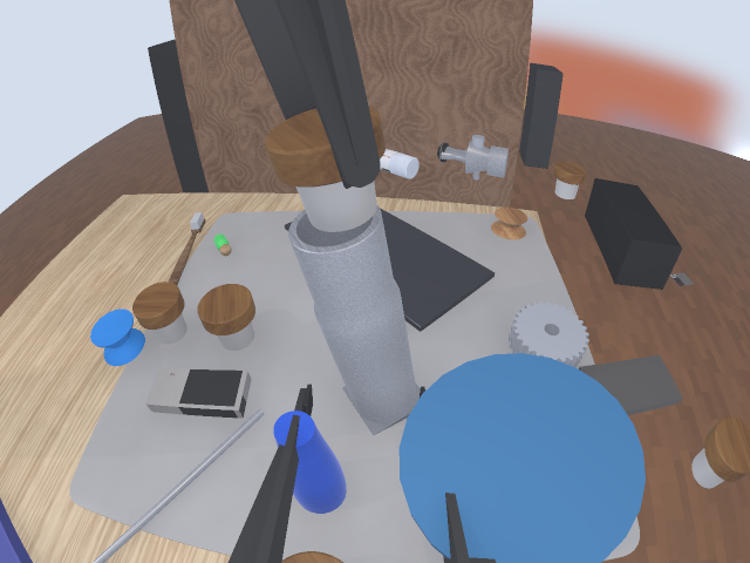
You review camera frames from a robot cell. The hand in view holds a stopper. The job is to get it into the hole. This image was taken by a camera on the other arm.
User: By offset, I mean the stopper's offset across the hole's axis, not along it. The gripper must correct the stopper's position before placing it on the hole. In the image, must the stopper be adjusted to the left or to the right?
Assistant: To the left

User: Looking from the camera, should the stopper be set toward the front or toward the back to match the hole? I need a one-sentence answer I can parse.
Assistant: It should be set toward the front.
